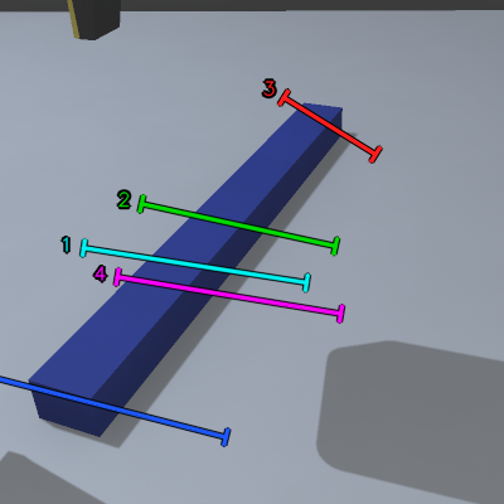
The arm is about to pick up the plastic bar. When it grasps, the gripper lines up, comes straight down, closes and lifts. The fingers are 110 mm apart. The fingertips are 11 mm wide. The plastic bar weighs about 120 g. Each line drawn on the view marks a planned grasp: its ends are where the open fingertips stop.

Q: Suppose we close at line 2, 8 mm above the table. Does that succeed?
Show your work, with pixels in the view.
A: Open fingertips: (141, 203) and (335, 246)
Way in: clear.
The fingers overlap it by 11 mm from their tips.
Width at the pads: 26 mm
Once gripped, the pads press on it head-on.
Weight: about 120 g
Center of mass: (232, 220), 1 mm horizontally from the middle of where it's gripped
The pads can hold that.
Answer: Yes
